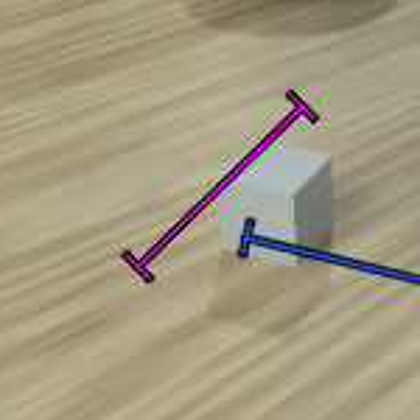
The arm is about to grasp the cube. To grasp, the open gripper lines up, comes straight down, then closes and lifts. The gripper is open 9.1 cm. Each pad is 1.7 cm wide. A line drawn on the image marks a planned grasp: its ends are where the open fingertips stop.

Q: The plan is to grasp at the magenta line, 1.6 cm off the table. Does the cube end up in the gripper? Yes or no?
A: Yes
